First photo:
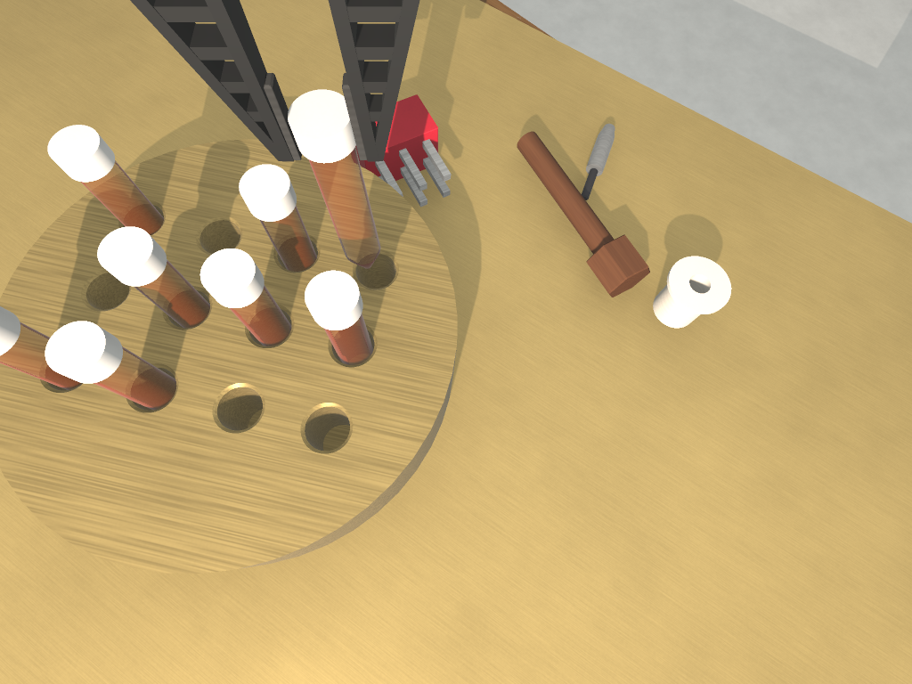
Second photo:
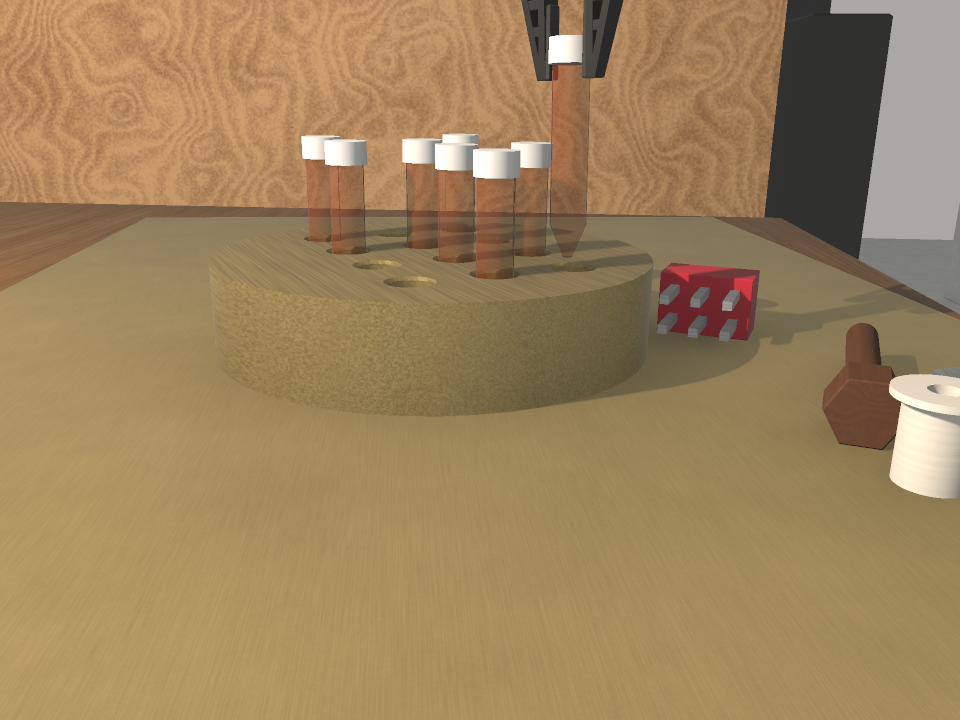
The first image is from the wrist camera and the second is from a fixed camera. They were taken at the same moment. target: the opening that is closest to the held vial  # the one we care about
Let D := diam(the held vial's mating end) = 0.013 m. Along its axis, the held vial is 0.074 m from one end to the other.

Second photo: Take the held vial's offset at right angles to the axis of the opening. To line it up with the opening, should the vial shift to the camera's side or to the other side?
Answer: the camera's side

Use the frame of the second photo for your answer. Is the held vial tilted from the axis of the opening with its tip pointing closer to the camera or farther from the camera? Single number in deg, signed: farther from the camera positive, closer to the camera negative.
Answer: -2

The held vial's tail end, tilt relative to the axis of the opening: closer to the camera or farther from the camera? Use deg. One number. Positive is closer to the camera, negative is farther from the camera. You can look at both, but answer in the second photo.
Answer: -2

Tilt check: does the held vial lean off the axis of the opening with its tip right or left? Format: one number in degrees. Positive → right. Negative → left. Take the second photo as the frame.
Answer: 1

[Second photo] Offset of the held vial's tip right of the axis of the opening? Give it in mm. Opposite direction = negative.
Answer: -1.9
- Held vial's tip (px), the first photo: (367, 264)
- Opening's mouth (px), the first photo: (375, 269)
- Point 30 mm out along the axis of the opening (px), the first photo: (366, 225)
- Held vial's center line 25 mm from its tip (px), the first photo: (355, 227)
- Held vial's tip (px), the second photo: (567, 256)
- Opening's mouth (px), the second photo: (572, 267)
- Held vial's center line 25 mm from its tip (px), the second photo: (568, 186)
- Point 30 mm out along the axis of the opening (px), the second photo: (575, 181)
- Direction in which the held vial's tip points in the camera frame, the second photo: [0.00, 0.97, 0.26]
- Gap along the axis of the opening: 3.2 mm
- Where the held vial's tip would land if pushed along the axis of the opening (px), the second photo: (566, 265)
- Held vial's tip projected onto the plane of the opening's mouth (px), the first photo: (368, 268)
